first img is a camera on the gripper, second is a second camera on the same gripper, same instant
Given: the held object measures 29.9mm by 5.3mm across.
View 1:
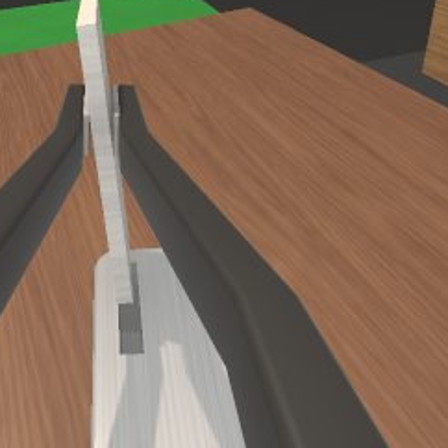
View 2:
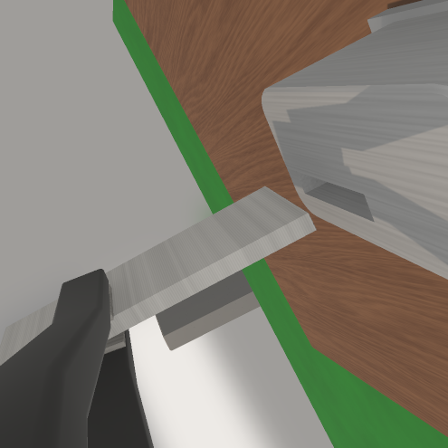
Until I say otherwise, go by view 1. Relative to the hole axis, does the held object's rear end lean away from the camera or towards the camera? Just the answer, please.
Away

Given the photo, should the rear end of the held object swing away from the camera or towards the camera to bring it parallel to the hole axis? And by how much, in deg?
Towards, 4.0°

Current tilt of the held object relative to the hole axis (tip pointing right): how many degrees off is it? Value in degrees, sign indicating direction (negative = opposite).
+3.1

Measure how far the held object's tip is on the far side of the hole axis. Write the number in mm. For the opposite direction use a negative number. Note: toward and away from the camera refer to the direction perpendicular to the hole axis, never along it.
+8.1
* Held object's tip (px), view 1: (123, 265)
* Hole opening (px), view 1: (129, 303)
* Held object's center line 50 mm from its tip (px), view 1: (106, 143)
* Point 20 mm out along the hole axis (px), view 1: (126, 261)
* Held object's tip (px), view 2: (288, 205)
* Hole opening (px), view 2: (330, 193)
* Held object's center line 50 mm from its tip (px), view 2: (134, 288)
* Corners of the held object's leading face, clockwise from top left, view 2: (265, 185), (308, 212), (316, 229), (272, 199)
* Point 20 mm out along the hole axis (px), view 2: (262, 228)
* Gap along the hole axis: 8.6 mm
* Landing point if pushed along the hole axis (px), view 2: (315, 191)
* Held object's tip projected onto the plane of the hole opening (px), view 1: (124, 282)
